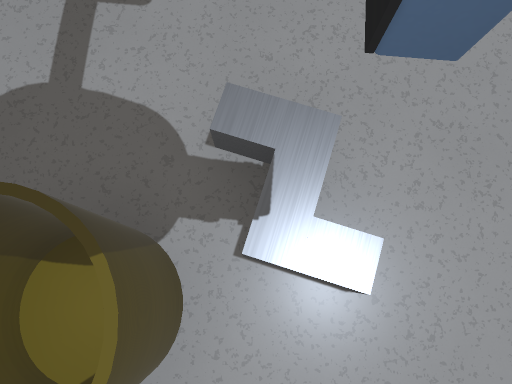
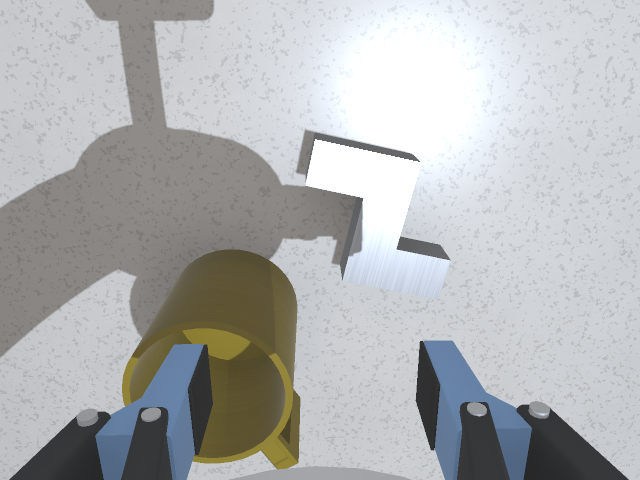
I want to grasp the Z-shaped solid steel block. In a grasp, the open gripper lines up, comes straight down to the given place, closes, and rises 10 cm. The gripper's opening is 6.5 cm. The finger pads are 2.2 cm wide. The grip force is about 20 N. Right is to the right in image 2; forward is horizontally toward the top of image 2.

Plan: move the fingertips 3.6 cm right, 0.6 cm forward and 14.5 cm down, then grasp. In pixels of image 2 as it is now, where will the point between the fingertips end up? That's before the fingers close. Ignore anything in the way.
(373, 216)

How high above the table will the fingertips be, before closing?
0.7 cm

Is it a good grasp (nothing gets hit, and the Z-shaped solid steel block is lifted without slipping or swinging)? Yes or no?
Yes
